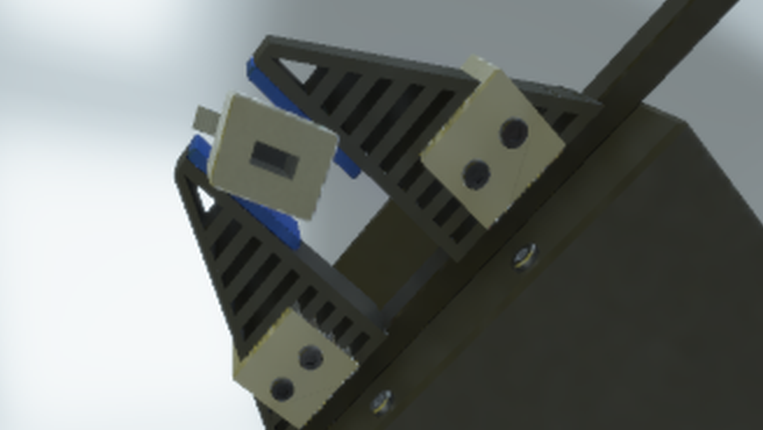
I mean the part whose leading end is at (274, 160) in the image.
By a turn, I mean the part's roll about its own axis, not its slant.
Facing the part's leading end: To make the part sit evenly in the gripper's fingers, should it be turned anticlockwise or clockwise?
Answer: Clockwise
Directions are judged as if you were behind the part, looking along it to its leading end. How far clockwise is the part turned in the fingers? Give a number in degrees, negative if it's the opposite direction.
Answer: +21
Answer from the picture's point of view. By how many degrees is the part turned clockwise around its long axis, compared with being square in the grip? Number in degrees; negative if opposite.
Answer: -21
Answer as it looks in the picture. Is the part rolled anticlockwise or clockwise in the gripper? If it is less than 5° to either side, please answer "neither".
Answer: Anticlockwise
